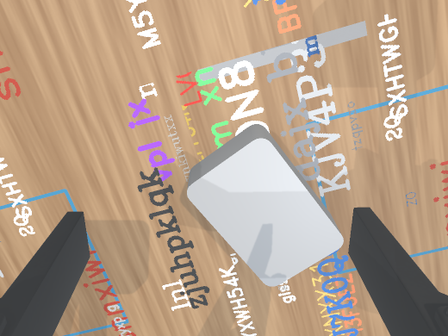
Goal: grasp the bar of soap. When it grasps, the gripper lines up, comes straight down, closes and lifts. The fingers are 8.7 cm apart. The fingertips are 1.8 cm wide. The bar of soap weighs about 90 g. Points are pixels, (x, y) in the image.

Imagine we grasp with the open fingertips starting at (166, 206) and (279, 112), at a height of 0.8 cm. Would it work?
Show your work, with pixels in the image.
Way in: clear.
The fingers overlap it by 1.7 cm from their tips.
Width at the pads: 5.4 cm
Once gripped, the pads press on it head-on.
Weight: about 90 g
Center of mass: (264, 207), 3.8 cm horizontally from the middle of where it's gripped
The pads can hold that.
Answer: Yes
